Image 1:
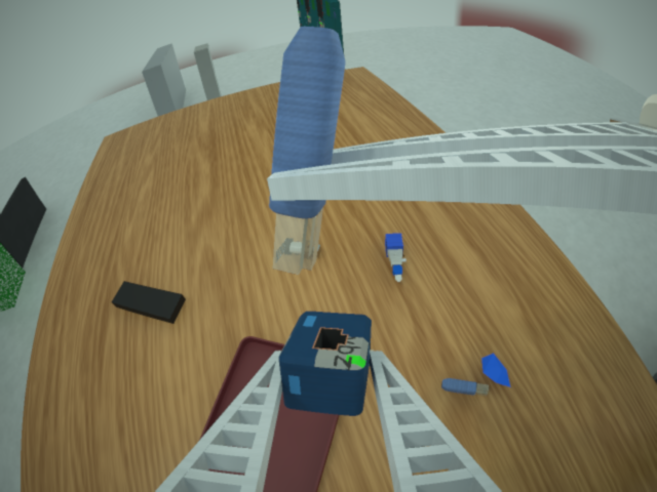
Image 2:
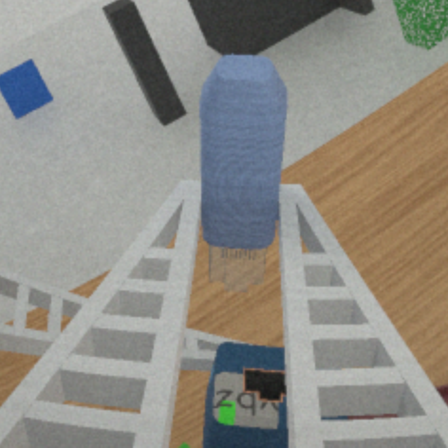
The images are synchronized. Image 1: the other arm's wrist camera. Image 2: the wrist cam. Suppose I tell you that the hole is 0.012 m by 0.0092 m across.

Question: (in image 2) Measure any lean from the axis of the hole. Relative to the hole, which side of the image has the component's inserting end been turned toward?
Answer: Right
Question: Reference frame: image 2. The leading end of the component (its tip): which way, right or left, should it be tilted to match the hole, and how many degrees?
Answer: Left, 6°
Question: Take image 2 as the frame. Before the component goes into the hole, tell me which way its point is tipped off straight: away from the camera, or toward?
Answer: Away
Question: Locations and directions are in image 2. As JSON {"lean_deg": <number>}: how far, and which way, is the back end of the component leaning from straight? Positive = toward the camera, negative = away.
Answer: {"lean_deg": 12}
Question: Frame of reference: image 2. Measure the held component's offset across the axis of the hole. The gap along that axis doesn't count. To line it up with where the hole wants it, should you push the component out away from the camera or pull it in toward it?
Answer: Pull in
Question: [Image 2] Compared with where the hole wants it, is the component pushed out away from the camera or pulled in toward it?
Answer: Pushed out
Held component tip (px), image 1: x=292, y=261
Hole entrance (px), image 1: x=328, y=338
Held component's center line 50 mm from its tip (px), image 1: x=316, y=53
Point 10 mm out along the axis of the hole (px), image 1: x=327, y=311
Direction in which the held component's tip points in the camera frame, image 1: [-0.13, 0.88, 0.46]
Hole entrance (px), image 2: x=269, y=382
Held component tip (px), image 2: x=237, y=271
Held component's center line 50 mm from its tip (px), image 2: x=244, y=92
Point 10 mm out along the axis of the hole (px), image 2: x=278, y=357
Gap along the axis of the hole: 0.031 m
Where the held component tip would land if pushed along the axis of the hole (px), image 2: x=215, y=357
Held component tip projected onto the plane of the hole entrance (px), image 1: x=299, y=360
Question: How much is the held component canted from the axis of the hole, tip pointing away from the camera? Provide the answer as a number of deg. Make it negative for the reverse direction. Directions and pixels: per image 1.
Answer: 10
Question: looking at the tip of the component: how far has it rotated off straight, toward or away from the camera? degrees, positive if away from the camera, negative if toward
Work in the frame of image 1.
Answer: +10°
